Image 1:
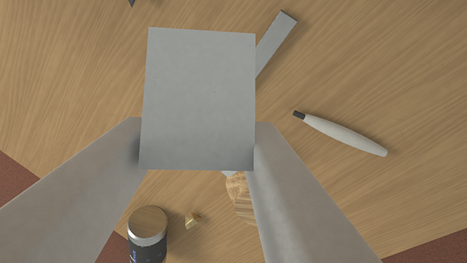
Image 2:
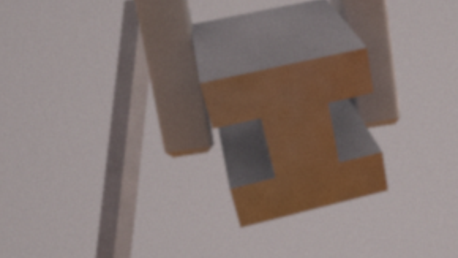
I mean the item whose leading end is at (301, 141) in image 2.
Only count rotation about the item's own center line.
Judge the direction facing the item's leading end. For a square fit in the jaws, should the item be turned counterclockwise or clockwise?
Clockwise
